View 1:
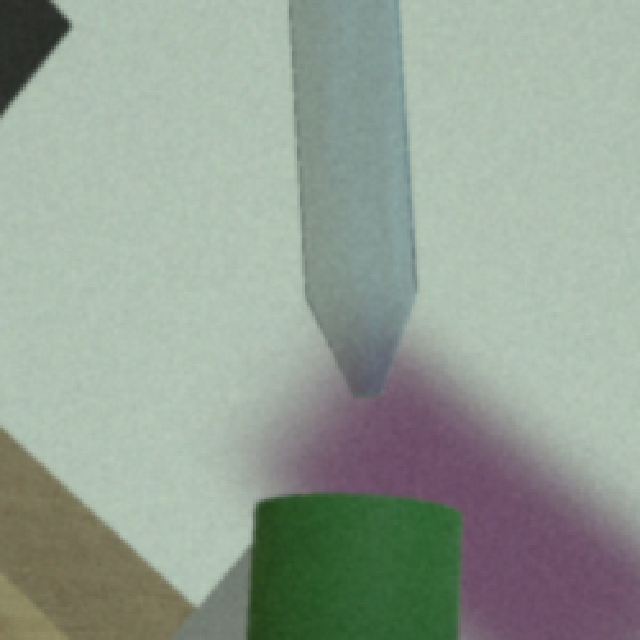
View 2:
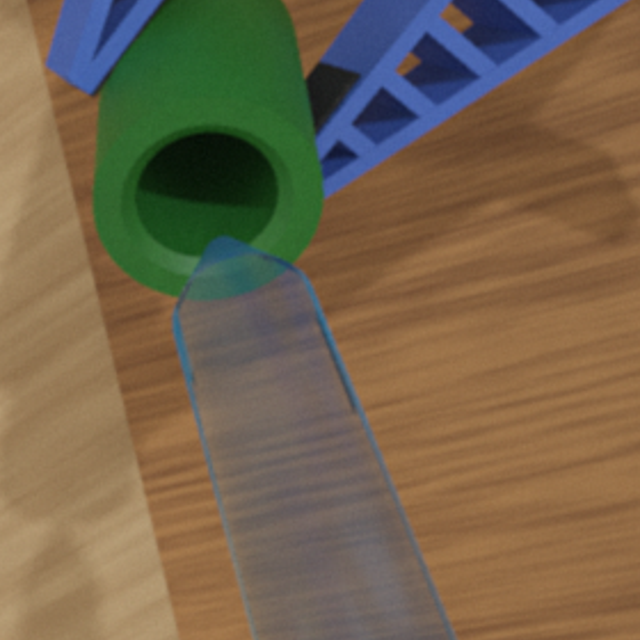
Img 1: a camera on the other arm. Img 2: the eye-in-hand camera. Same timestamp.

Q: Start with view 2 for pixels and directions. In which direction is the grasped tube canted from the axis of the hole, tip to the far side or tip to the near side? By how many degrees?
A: near side, 1.3°
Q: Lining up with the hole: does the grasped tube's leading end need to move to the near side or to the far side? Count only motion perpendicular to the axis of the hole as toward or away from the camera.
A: far side
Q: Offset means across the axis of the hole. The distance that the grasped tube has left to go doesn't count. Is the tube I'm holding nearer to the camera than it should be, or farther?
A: It's nearer than it should be.
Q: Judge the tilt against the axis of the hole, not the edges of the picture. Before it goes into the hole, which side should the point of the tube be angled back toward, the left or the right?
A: It should be angled back toward the right.
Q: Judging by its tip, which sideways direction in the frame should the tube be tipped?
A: Right
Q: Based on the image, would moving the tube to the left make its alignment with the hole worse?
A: No
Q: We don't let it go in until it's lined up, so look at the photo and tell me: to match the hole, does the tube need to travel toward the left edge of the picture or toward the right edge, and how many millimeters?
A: Toward the left edge, 1 mm
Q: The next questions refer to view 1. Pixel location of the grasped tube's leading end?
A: (367, 395)
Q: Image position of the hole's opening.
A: (358, 512)
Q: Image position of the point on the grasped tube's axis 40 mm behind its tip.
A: (347, 66)
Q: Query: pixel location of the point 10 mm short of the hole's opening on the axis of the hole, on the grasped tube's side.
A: (362, 428)
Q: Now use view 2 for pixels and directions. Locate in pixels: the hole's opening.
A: (206, 203)
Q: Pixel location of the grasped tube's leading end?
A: (222, 251)
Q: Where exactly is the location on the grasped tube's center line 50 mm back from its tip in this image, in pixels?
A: (338, 600)
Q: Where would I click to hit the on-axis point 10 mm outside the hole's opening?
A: (209, 250)
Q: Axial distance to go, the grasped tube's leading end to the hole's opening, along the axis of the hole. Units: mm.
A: 13 mm
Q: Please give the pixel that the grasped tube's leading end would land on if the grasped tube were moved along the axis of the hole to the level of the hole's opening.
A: (218, 187)
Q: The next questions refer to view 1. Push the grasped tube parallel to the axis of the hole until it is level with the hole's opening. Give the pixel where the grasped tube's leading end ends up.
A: (362, 509)
